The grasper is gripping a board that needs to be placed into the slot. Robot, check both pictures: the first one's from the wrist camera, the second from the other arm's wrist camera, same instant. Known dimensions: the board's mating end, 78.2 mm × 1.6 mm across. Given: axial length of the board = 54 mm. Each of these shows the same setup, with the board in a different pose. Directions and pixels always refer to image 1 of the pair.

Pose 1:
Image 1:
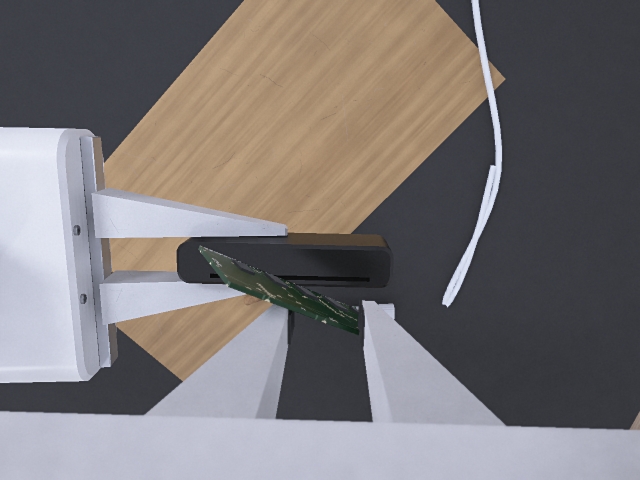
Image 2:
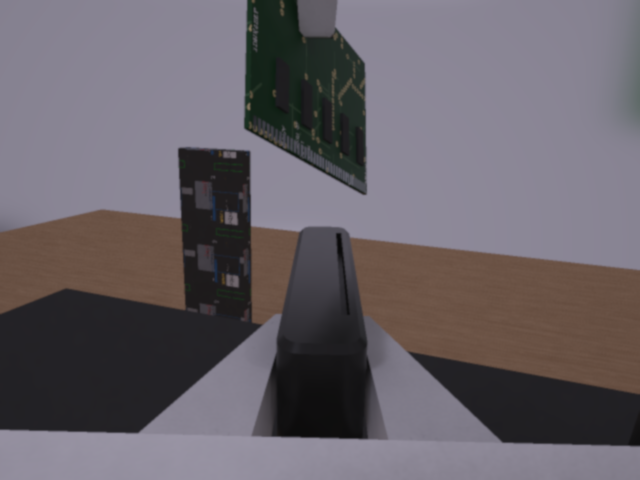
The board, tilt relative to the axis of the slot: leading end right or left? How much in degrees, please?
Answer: Left, 23°

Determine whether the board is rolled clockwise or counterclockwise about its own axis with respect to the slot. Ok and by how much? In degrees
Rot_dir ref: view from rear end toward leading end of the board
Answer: Clockwise, 26°
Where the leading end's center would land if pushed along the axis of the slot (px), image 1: (290, 262)
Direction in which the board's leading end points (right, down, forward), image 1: [-0.39, -0.18, 0.90]

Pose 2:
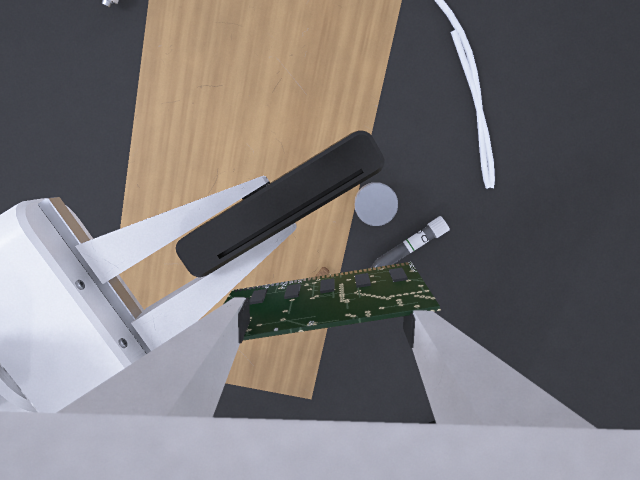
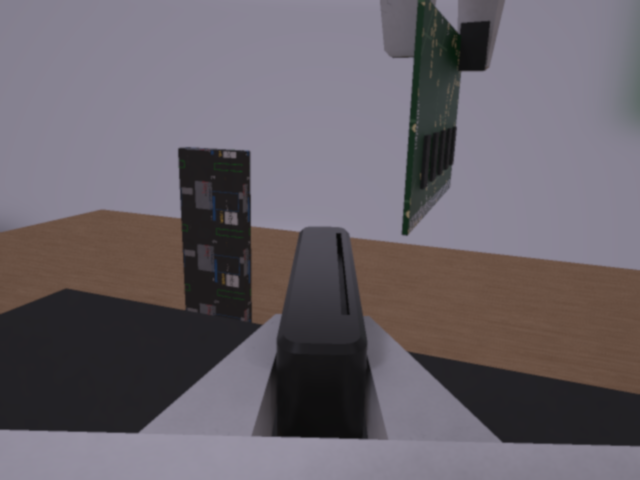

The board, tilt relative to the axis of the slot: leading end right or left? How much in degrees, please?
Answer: 0°

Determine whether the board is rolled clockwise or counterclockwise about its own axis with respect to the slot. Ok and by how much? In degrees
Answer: Clockwise, 21°
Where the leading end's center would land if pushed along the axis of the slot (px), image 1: (321, 265)
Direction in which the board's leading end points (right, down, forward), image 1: [0.02, -0.21, 0.98]

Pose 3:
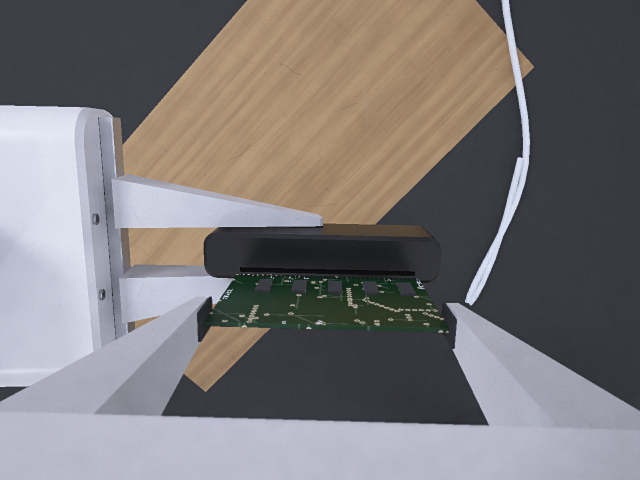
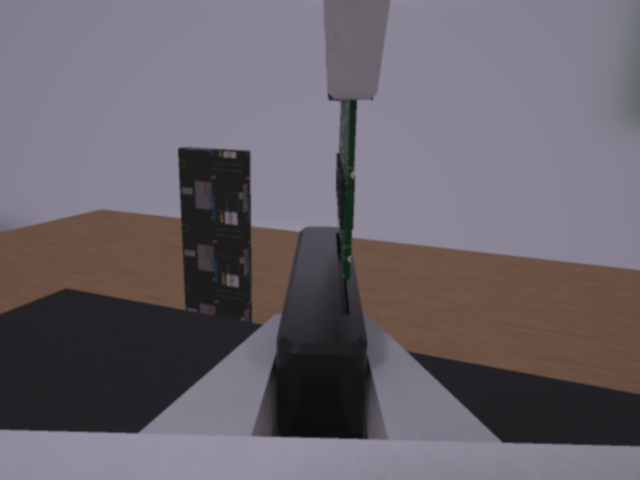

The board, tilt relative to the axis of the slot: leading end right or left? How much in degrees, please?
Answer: 0°

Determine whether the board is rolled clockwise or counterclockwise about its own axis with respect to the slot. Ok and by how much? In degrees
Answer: 0°
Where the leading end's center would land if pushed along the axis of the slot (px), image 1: (327, 271)
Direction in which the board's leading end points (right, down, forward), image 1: [0.02, -0.21, 0.98]

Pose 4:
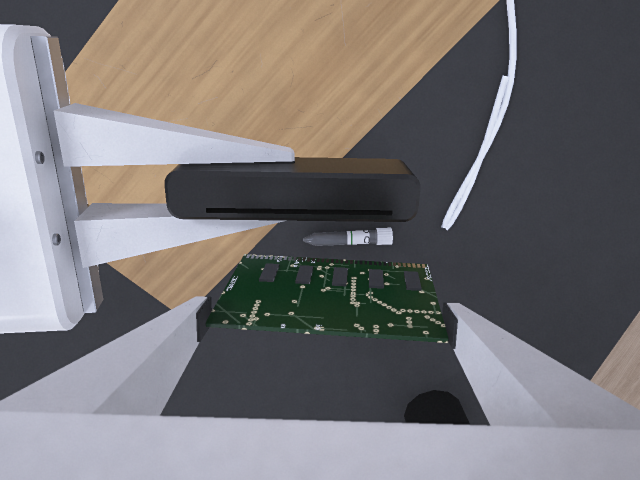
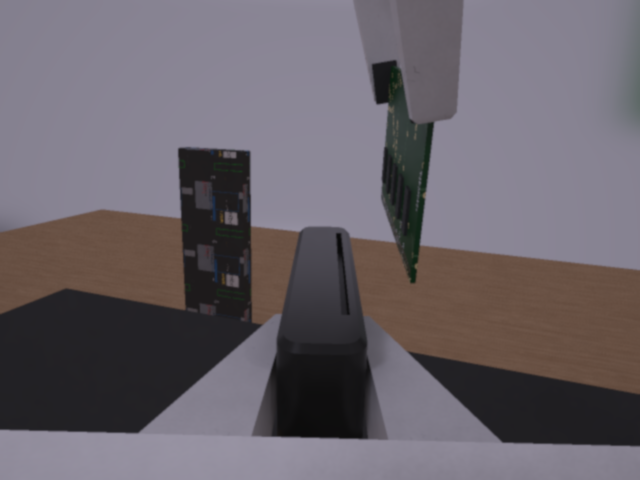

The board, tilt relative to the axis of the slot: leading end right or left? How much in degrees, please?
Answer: Right, 7°

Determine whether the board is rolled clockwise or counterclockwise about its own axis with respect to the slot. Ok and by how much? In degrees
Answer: 0°
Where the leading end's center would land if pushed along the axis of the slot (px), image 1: (333, 253)
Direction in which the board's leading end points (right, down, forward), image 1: [0.09, -0.39, 0.92]

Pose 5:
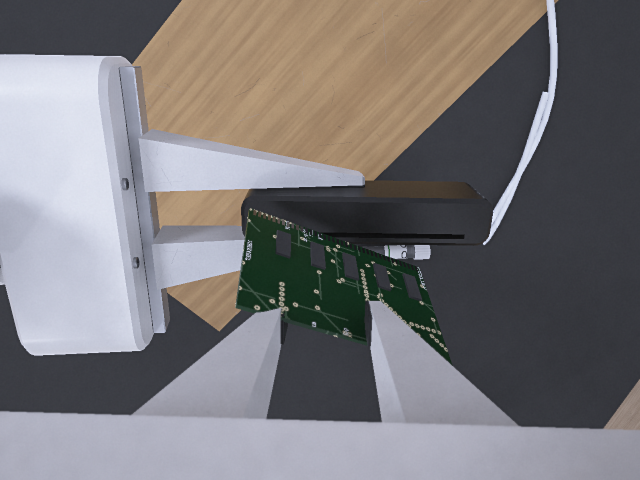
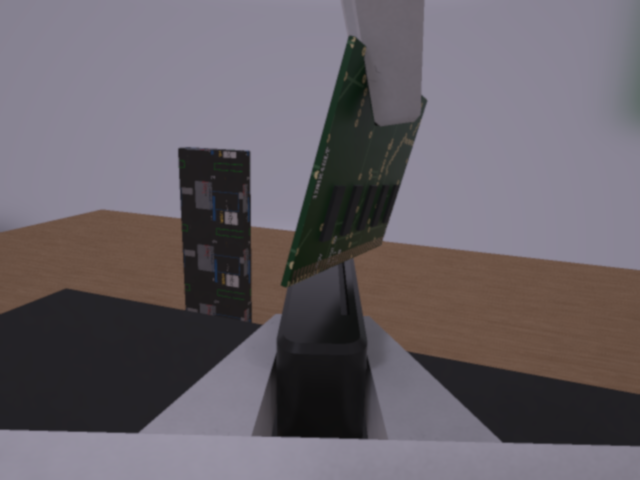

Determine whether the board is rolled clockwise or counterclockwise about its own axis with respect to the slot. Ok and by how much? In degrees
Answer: Clockwise, 23°
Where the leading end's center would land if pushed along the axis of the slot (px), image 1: (337, 235)
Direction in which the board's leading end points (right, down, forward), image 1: [-0.05, -0.59, 0.81]
